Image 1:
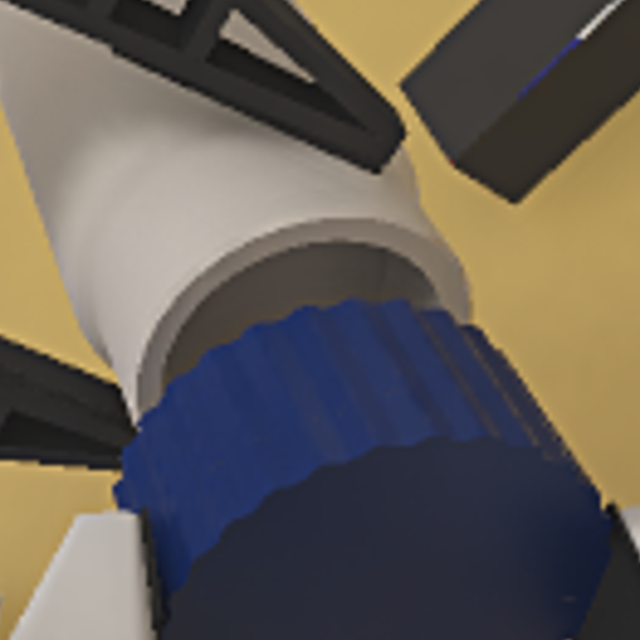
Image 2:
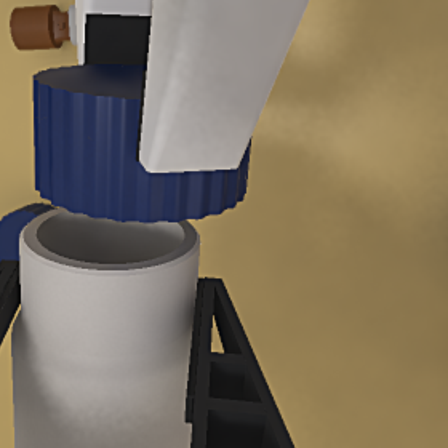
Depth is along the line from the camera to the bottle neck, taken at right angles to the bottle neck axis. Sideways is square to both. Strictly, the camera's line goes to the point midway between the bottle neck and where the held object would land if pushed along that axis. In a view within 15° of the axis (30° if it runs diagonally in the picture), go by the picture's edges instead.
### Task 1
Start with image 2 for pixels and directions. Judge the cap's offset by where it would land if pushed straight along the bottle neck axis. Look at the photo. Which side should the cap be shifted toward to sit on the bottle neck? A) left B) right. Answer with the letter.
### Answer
A

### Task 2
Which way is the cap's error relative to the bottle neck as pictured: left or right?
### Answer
Right
